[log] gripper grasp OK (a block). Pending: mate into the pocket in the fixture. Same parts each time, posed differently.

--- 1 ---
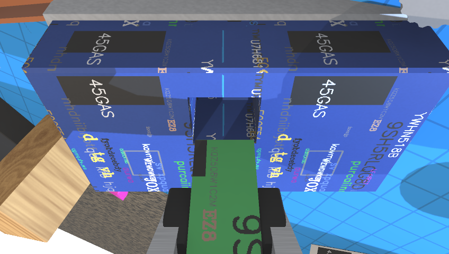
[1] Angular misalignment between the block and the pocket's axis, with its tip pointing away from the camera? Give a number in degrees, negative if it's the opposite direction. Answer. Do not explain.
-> 0
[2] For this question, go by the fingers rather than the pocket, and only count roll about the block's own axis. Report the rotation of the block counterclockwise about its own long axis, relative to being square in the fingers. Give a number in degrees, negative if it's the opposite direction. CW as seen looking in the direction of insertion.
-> 0
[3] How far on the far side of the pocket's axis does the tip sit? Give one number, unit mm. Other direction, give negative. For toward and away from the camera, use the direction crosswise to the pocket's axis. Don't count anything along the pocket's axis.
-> 0.0
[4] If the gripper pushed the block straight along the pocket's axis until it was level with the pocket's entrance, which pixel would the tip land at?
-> [224, 122]

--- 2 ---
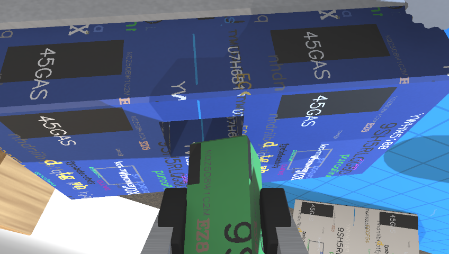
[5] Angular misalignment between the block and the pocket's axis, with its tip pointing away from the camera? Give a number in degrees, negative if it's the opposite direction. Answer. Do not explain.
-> 2
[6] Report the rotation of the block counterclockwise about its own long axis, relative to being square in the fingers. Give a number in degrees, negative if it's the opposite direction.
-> 18
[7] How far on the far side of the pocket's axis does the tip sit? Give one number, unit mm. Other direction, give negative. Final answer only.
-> 2.5
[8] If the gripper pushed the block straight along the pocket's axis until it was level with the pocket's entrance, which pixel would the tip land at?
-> [225, 140]

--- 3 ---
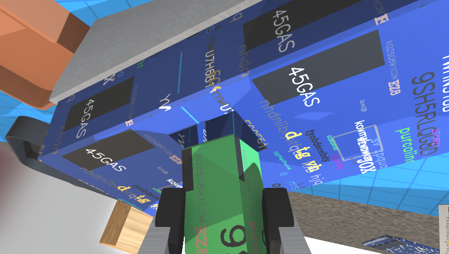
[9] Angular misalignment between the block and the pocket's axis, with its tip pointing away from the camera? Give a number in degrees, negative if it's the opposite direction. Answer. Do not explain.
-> -11
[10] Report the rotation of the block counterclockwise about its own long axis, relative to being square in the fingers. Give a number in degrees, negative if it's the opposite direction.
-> 28
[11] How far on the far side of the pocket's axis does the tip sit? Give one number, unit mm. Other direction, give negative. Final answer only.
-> -3.3
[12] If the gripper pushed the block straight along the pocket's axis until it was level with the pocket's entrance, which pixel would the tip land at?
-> [220, 135]

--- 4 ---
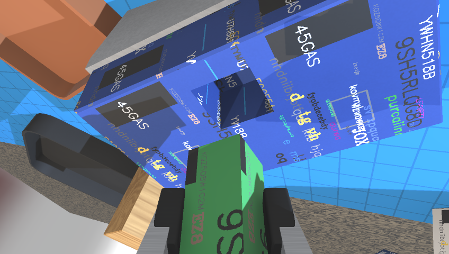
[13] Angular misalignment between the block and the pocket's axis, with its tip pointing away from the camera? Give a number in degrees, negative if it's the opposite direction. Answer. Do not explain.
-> 0
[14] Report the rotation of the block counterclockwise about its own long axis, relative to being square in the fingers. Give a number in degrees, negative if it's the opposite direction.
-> 27
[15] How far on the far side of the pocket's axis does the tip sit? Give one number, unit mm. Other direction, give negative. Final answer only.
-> -1.2
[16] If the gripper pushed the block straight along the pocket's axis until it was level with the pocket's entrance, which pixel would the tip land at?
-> [227, 98]

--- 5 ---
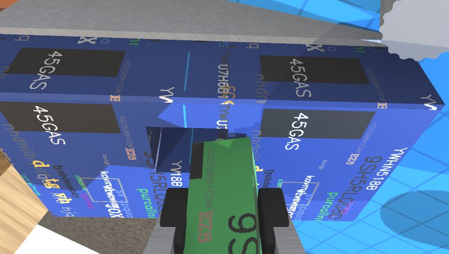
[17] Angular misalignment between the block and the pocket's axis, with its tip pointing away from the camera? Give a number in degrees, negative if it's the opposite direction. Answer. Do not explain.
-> 0
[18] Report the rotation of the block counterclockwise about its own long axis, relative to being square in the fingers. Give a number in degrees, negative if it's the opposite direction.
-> 10
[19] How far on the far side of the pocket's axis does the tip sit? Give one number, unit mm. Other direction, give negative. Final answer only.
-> 0.4
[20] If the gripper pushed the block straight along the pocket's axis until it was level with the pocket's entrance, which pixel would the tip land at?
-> [225, 154]

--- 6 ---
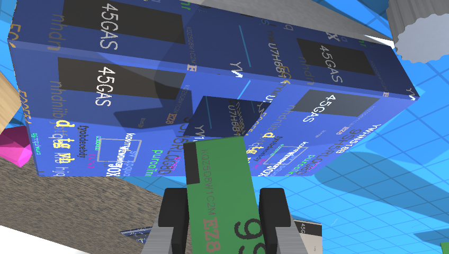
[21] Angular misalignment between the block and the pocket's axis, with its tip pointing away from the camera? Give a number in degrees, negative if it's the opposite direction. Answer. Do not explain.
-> 2
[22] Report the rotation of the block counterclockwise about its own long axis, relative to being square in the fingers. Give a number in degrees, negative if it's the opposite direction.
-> -1
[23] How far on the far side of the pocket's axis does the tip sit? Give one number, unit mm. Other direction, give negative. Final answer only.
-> -3.2
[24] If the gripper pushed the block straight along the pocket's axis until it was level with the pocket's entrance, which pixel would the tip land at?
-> [208, 117]

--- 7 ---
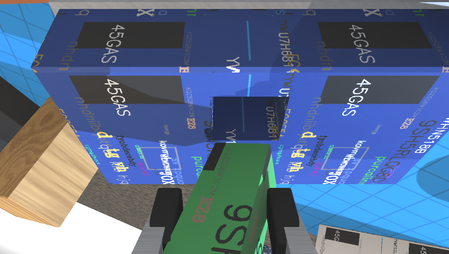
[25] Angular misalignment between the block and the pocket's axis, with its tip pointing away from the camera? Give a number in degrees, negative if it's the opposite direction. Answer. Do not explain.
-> 18
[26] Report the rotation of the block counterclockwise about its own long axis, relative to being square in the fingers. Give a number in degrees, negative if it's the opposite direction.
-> 12
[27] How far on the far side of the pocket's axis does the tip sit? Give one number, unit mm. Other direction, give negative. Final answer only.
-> 6.4
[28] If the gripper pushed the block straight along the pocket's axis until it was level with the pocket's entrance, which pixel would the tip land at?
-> [245, 132]

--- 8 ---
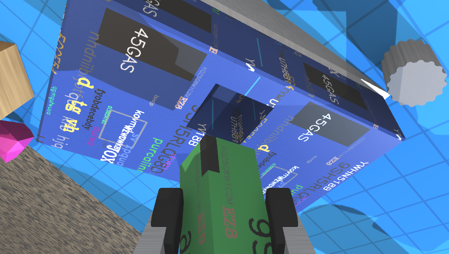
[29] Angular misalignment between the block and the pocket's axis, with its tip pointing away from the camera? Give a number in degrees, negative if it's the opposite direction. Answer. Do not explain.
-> -1
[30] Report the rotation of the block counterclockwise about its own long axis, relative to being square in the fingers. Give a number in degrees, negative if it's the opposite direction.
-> -31
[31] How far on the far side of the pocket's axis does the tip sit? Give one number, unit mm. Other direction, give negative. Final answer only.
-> -2.8
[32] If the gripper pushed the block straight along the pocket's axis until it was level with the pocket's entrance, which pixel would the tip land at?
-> [216, 111]
